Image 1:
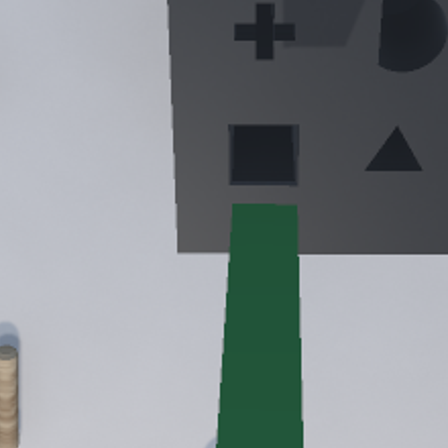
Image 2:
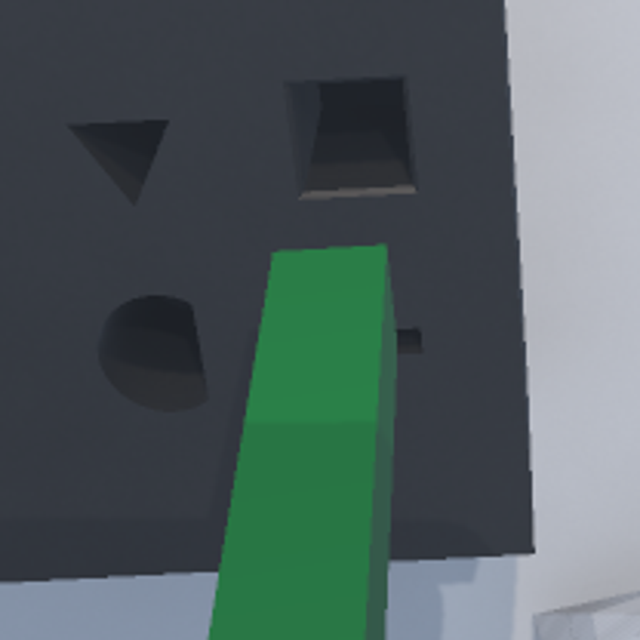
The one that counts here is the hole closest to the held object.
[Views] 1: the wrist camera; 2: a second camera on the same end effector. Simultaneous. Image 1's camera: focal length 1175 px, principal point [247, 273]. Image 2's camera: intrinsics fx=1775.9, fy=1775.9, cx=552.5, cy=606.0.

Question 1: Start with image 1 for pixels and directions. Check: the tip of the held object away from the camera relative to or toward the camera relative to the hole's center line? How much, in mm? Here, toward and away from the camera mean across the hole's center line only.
toward, 3 mm
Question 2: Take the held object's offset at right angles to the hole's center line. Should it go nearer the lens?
No
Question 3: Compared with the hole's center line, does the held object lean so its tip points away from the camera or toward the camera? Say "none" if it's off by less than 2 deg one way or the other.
none
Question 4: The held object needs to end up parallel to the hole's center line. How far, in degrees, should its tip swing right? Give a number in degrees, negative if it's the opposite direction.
-1
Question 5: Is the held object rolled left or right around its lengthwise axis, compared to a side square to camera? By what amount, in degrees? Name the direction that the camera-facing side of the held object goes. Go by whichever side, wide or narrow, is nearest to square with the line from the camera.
left, 1 deg
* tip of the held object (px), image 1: [264, 231]
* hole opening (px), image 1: [263, 155]
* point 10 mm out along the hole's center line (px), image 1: [264, 186]
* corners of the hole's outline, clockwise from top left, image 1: [231, 126], [296, 127], [294, 183], [232, 183]
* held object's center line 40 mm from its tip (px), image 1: [261, 410]
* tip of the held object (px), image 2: [336, 299]
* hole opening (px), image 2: [351, 138]
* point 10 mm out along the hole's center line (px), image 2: [345, 179]
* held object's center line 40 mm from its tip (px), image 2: [308, 583]
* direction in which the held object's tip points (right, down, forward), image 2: [-0.05, -0.60, 0.80]
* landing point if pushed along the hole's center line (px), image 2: [356, 168]
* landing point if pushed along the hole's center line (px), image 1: [263, 139]
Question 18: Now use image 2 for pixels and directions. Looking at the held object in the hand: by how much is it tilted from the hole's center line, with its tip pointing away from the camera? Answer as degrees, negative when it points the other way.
-1
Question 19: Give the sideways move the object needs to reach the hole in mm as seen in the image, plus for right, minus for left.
-1 mm
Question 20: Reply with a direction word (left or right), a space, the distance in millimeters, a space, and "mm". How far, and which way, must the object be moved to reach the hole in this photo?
left 1 mm
